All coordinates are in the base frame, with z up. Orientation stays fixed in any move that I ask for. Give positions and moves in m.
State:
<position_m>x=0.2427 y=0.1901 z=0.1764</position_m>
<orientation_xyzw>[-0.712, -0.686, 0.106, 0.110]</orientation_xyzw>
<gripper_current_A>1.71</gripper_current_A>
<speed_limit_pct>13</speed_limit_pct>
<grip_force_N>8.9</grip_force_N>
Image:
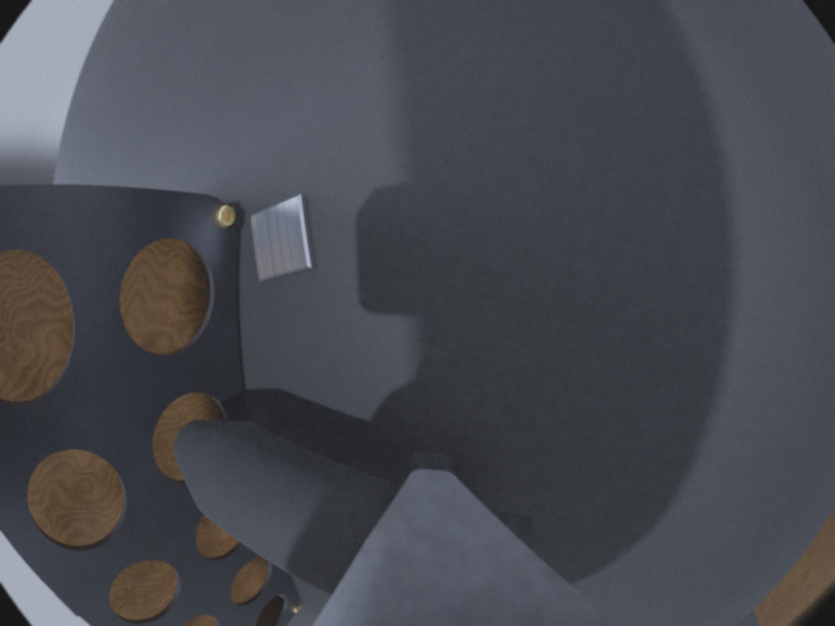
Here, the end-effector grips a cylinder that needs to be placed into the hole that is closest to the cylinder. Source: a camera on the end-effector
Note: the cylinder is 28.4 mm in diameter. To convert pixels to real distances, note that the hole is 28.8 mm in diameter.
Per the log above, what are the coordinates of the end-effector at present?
x=0.2427 y=0.1901 z=0.1764
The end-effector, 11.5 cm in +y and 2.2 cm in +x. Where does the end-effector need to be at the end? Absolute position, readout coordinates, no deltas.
x=0.2647 y=0.3051 z=0.1764
